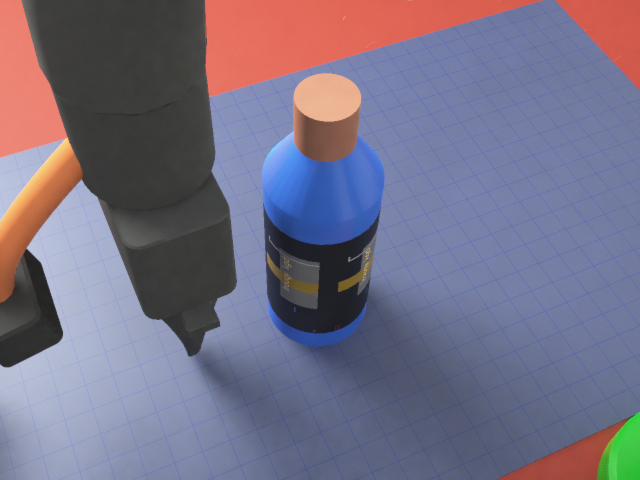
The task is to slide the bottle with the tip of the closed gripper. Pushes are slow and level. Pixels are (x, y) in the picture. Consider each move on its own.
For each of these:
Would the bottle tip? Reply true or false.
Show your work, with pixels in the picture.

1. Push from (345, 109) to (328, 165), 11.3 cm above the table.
Center of mass: (320, 233)
The push is 11.3 cm up, and the edge of the base is 2.8 cm past the center of mass.
Tipping takes table friction over about 0.2, and most tables have more.
Answer: true

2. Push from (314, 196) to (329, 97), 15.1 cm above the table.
Center of mass: (320, 233)
The push is 15.1 cm up, and the edge of the base is 2.8 cm past the center of mass.
Tipping takes table friction over about 0.2, and most tables have more.
Answer: true
